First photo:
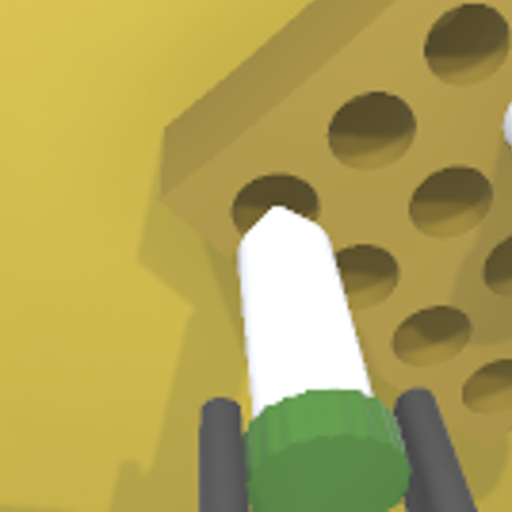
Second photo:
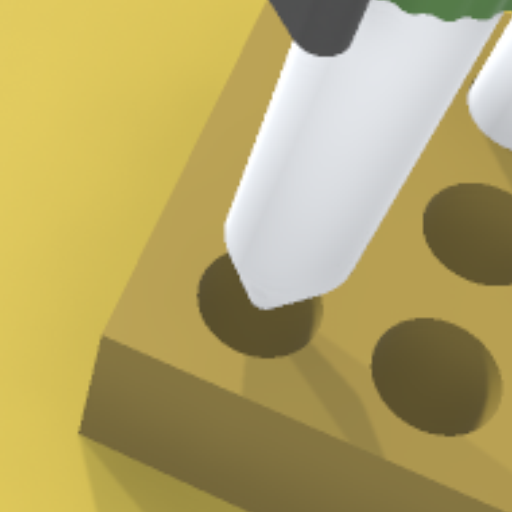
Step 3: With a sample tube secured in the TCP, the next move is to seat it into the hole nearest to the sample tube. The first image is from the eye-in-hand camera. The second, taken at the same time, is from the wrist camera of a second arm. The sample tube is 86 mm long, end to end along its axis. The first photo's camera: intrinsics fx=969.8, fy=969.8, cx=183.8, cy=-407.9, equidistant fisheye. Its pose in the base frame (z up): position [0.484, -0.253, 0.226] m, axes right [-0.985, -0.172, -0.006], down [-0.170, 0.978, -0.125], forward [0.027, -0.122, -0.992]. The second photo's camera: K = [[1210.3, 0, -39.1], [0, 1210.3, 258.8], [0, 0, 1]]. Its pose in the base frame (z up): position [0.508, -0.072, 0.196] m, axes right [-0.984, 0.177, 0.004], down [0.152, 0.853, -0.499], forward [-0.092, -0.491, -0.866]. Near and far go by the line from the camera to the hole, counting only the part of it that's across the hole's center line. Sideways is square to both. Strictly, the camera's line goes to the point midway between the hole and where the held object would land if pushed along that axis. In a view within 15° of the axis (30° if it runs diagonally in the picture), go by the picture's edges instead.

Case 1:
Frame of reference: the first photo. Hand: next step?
It's lined up and straight, so push it straight in.
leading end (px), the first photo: (277, 215)
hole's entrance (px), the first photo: (275, 210)
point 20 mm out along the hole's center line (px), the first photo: (284, 257)
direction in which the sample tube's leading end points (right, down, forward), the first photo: [0.00, 0.12, 0.99]
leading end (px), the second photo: (264, 295)
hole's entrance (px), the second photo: (260, 301)
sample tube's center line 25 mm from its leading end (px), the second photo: (306, 206)
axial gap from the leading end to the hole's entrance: 1.9 mm
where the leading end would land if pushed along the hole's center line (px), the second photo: (261, 301)
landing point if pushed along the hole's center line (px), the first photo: (276, 211)
